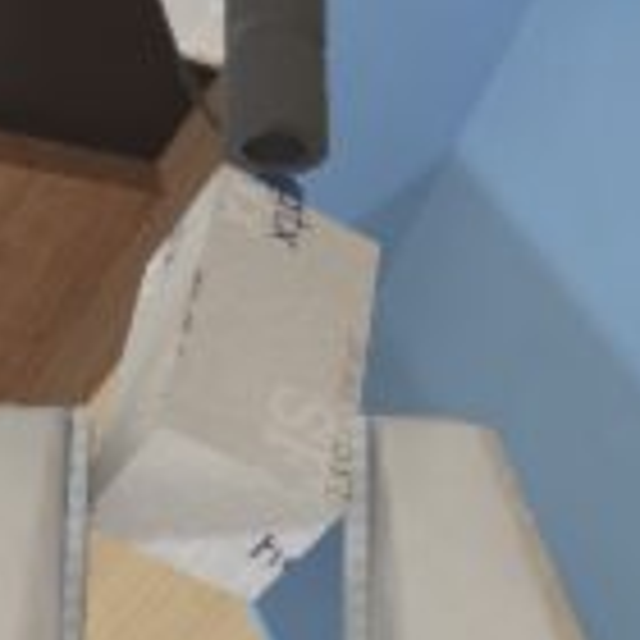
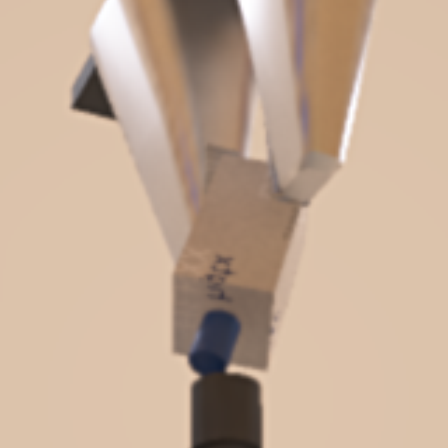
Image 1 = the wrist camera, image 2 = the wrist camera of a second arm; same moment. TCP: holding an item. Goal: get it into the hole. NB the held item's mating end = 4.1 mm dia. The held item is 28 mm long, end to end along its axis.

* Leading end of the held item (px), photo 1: [274, 194]
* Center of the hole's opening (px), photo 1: [274, 150]
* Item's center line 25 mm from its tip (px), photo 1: [216, 480]
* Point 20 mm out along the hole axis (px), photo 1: [272, 433]
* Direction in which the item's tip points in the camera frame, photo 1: [0.15, -0.62, 0.77]
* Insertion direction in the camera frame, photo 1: [0.02, -0.86, 0.52]
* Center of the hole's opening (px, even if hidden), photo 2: [226, 388]
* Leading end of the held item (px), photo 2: [207, 364]
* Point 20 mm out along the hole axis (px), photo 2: [224, 223]
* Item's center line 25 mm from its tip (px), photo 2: [259, 214]
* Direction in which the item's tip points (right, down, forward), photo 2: [-0.23, 0.71, -0.66]
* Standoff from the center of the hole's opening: 2.2 mm
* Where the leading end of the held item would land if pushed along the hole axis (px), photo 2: [207, 384]
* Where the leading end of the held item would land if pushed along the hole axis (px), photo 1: [274, 166]
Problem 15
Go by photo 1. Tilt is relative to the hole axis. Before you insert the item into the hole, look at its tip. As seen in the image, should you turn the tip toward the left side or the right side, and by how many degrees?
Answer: The left side, 7 degrees
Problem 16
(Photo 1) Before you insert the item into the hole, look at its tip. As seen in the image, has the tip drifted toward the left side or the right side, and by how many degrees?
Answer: The right side, 7 degrees
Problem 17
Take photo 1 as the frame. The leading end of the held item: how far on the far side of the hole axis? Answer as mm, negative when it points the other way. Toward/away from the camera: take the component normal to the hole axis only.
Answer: +2.1
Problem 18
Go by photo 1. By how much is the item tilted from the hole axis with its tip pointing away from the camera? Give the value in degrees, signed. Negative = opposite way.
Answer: +20
